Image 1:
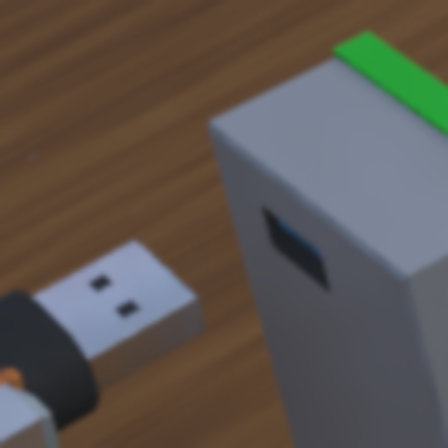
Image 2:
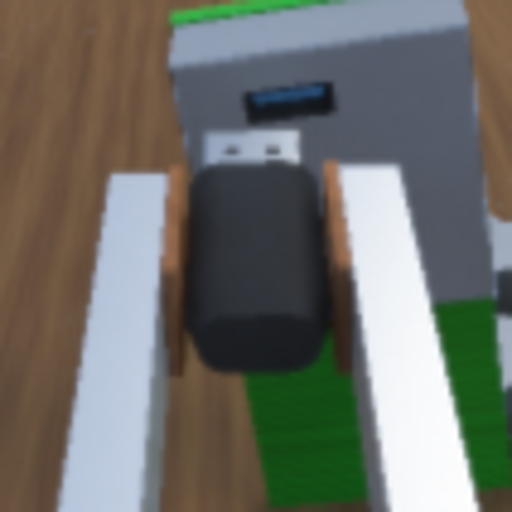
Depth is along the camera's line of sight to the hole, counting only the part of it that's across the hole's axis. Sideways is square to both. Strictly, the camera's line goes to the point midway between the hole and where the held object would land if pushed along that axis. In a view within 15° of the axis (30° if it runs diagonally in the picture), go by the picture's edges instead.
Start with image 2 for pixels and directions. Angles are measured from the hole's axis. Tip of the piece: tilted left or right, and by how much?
Left by 2°
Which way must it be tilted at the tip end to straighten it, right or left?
right
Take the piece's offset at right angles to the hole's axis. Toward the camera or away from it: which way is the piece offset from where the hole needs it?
Away
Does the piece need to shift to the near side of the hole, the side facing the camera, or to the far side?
near
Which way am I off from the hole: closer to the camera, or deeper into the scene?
Deeper into the scene.
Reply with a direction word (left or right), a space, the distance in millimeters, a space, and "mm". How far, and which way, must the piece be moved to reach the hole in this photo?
right 5 mm
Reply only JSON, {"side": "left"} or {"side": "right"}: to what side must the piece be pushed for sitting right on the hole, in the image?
{"side": "right"}
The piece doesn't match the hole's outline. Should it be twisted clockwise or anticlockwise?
anticlockwise
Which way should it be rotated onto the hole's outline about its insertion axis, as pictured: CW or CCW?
CCW
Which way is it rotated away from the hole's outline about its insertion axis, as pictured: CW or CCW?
CW
